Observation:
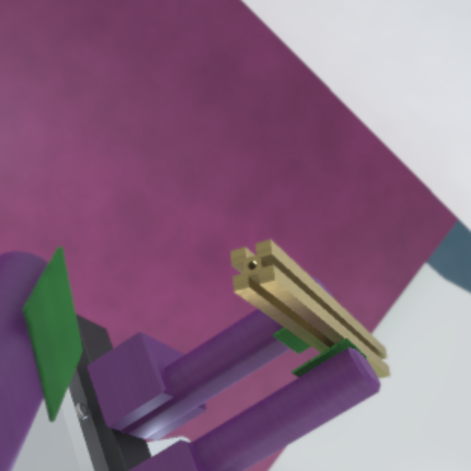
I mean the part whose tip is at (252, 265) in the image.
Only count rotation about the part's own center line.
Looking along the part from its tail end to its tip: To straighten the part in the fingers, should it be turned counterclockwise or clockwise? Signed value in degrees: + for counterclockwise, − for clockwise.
-20
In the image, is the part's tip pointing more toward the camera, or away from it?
toward
